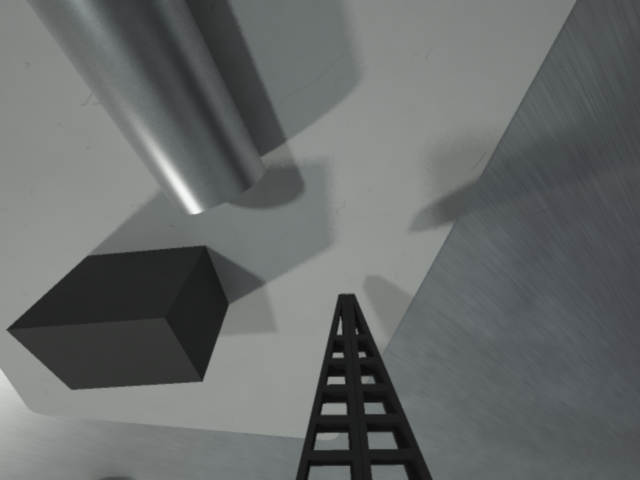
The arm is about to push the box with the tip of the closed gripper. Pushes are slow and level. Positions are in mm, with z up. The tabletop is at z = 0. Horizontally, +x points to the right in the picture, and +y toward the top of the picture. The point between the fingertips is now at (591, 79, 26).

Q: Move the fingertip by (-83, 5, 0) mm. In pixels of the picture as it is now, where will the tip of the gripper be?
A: (152, 291)

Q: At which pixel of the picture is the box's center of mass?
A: (141, 314)

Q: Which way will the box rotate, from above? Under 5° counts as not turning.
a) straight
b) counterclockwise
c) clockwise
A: b
